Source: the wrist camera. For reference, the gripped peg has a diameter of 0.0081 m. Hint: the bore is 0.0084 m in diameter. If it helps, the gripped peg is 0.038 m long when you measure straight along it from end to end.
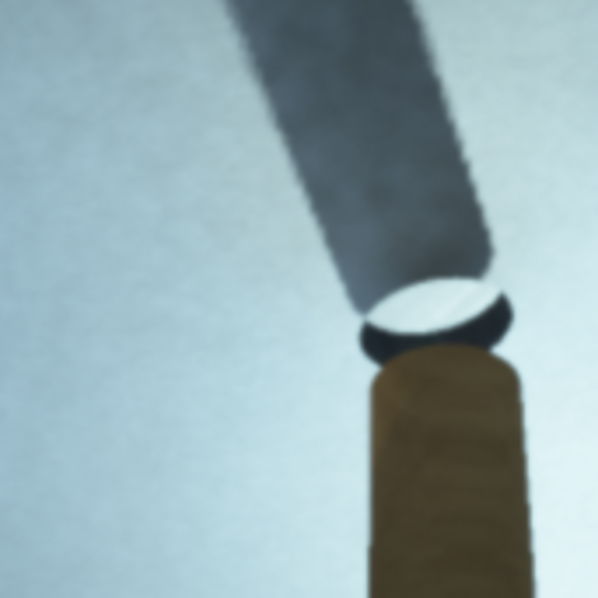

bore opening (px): (436, 327)
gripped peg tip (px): (445, 390)
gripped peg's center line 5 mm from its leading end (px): (448, 490)
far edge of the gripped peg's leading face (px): (452, 433)
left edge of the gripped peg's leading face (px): (369, 397)
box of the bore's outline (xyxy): [359, 279, 513, 373]
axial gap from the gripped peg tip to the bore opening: 3.0 mm
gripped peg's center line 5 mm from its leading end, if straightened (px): (460, 490)
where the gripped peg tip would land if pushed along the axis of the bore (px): (437, 335)
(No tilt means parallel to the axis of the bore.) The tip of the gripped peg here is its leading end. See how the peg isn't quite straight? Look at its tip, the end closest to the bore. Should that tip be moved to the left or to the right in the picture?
Left
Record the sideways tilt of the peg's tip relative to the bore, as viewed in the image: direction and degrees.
Right, 6.7°
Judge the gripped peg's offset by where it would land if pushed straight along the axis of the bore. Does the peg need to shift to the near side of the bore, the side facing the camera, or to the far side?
near
